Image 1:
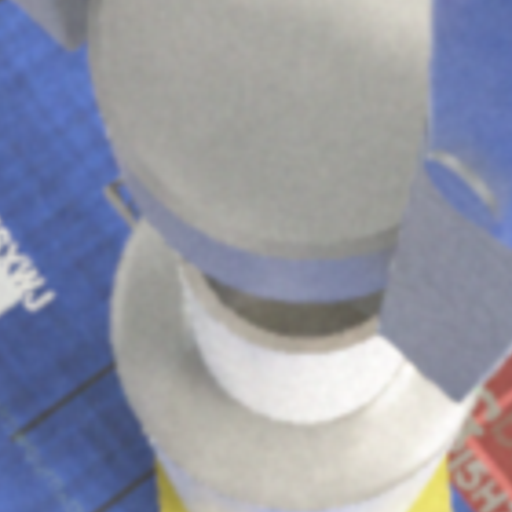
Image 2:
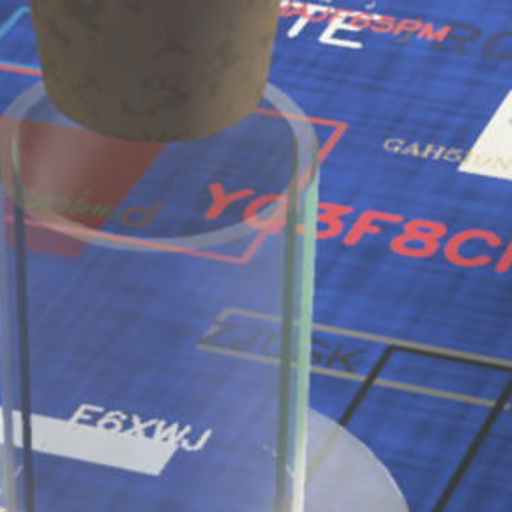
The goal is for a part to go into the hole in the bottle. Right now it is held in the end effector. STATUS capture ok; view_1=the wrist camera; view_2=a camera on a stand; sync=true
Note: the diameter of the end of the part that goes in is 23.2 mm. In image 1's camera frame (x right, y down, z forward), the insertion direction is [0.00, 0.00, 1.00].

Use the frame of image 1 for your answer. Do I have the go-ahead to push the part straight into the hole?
Yes. It's lined up and straight, so slide it straight in.
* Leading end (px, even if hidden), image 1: (306, 198)
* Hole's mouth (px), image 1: (306, 220)
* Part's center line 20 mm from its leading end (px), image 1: (309, 128)
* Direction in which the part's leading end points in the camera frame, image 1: [0.00, 0.00, 1.00]
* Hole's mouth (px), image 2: (155, 149)
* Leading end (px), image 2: (154, 76)
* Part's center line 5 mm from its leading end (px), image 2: (154, 24)
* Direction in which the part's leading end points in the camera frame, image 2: [-0.05, 0.70, 0.71]
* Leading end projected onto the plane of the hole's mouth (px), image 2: (154, 149)
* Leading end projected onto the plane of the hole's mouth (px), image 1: (306, 220)
